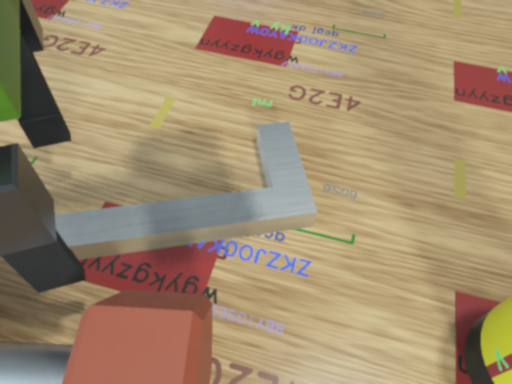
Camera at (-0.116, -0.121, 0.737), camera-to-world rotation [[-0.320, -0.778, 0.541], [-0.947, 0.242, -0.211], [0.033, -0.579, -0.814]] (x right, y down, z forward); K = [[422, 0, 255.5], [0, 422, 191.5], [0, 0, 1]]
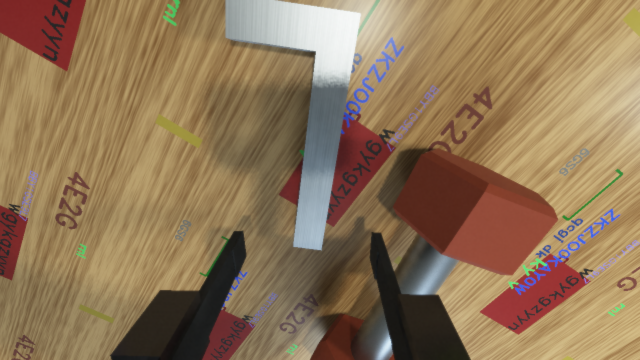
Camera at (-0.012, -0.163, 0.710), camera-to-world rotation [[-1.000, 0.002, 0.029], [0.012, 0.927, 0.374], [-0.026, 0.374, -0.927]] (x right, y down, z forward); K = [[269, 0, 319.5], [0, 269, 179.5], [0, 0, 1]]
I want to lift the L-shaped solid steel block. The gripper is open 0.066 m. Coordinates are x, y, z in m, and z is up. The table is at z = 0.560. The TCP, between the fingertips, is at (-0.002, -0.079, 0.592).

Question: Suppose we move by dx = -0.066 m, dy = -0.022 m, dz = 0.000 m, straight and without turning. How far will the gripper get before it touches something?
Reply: About 0.018 m

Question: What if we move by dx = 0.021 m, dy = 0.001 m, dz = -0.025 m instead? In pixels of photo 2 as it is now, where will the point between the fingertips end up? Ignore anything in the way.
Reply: (276, 222)

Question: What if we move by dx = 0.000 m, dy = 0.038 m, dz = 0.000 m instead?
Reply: (309, 299)

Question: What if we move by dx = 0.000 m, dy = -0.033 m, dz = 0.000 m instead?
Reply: (305, 186)

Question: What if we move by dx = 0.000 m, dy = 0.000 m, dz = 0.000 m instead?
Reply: (307, 243)

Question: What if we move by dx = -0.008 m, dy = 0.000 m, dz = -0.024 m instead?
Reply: (322, 220)
